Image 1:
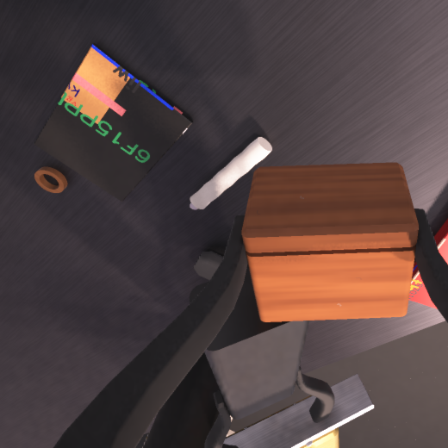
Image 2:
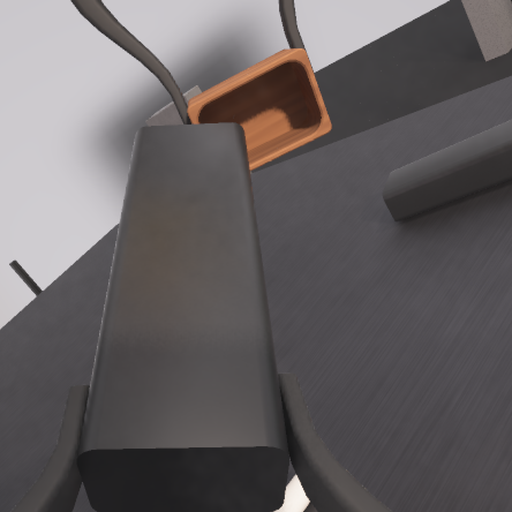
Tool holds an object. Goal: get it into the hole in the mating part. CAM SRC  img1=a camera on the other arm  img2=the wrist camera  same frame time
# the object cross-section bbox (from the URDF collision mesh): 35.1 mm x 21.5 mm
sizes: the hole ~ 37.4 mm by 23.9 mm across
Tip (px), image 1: [252, 300]
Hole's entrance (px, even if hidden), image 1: [332, 280]
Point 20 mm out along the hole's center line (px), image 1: [334, 320]
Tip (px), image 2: [190, 156]
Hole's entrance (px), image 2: [260, 119]
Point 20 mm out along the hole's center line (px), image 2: [267, 126]
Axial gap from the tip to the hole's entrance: 7.0 mm
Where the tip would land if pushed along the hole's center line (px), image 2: [190, 153]
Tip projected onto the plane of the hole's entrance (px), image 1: [249, 285]

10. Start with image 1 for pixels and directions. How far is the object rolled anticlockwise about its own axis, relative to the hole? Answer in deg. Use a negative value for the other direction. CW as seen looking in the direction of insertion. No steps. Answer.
-23

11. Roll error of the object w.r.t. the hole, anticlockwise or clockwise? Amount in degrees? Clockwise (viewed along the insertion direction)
Clockwise, 23°

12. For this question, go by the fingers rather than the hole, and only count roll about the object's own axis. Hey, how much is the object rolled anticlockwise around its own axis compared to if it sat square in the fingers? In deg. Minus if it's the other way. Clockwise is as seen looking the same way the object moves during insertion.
1

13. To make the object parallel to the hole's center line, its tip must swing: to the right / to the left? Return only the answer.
Left

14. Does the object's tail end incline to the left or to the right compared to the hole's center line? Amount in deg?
Left, 6°

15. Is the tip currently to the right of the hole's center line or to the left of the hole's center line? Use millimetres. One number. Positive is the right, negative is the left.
-24.9

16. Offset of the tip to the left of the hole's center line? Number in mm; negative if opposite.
24.9

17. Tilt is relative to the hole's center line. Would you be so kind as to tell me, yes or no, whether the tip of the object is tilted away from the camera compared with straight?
No

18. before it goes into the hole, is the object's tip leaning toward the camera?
yes
